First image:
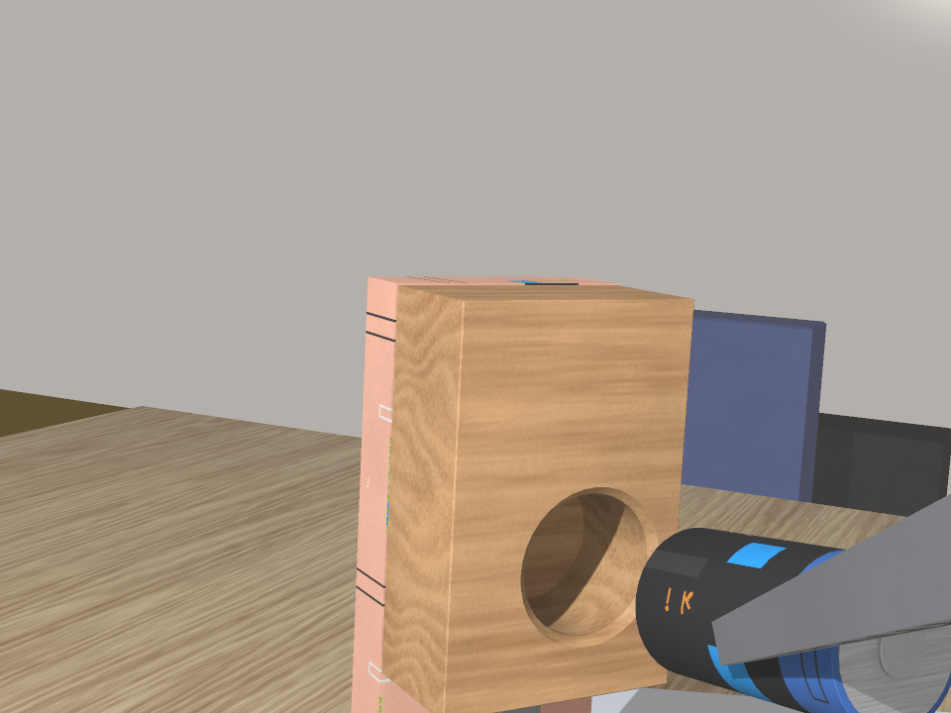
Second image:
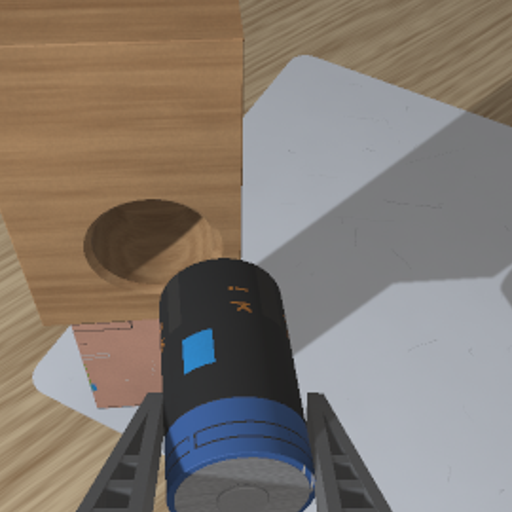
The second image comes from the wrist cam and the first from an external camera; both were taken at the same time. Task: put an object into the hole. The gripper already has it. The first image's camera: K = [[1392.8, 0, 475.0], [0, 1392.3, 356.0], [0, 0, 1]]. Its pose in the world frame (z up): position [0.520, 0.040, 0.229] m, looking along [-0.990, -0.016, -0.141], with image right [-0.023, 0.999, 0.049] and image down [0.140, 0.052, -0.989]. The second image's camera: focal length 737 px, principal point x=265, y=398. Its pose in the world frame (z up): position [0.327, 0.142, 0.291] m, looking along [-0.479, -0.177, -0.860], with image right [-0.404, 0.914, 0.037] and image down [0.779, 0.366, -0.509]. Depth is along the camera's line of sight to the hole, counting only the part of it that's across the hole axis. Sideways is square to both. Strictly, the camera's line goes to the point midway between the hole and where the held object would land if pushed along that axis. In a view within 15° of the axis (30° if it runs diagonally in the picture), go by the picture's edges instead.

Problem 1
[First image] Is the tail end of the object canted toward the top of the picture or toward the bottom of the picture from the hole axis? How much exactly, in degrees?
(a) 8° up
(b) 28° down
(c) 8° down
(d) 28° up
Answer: a
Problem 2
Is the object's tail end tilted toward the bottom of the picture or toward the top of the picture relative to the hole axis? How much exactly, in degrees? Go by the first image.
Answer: up, 8°
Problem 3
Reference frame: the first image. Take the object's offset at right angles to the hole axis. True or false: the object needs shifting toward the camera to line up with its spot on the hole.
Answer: True
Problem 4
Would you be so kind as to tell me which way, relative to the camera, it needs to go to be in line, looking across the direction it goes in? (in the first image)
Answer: Toward the camera
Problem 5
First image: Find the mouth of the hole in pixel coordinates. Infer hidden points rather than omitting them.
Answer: x=591, y=567
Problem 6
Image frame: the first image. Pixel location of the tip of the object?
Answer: x=694, y=601
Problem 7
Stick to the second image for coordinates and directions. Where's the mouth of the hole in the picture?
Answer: x=154, y=250
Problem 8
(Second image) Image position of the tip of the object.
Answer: x=220, y=305
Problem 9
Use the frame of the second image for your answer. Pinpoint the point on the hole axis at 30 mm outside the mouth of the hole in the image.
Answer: x=157, y=340
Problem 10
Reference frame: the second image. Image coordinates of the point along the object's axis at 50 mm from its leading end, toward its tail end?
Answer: x=238, y=456
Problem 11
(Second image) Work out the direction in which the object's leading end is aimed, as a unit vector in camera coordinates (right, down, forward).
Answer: [-0.12, -0.77, 0.63]
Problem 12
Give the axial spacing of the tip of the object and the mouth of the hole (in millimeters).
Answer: 16.6 mm
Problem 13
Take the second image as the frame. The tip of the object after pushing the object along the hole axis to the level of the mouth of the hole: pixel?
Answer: x=216, y=258
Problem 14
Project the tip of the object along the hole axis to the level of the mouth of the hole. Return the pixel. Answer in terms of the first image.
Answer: x=650, y=579
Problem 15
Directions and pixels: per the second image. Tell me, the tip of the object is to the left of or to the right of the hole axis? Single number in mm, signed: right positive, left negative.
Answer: 17.0
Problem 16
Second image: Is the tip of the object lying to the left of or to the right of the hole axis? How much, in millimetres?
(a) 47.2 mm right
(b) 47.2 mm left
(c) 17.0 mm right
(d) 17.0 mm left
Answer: c
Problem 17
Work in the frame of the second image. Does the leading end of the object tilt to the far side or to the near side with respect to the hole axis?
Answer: far side
